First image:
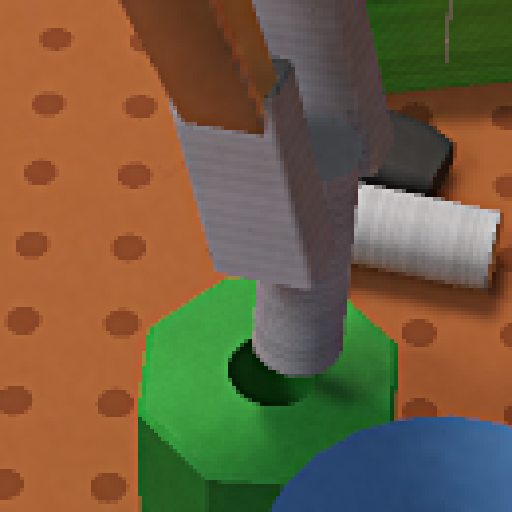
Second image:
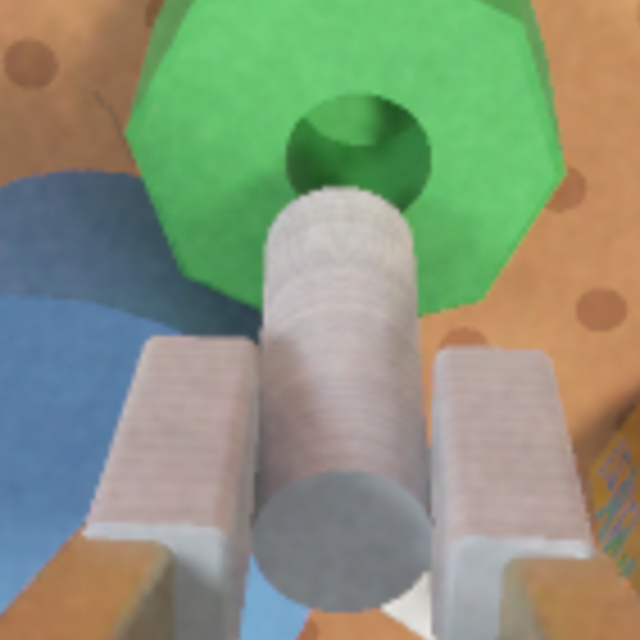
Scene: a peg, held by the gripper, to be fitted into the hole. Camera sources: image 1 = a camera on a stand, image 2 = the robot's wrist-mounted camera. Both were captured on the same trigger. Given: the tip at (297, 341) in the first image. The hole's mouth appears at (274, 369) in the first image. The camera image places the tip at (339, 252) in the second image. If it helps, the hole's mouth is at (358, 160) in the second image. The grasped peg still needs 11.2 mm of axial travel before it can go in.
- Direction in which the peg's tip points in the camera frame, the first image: [-0.06, 0.77, 0.64]

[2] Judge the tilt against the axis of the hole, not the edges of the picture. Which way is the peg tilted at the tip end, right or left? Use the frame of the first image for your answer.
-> Left

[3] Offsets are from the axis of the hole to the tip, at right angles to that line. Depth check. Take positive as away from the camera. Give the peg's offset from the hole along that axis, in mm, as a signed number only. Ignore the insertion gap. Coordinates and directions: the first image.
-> -3

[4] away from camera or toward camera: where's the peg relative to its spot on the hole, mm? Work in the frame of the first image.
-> toward camera, 3 mm
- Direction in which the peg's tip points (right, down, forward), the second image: [0.00, -0.52, 0.86]
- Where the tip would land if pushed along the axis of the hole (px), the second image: (342, 199)
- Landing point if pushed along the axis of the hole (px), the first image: (296, 385)
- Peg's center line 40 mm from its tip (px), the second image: (342, 503)
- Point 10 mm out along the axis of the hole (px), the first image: (275, 330)

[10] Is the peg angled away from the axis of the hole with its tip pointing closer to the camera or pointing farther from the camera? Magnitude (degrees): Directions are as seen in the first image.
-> Closer, 1°
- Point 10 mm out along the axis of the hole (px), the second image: (356, 206)
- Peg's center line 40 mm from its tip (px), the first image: (313, 169)
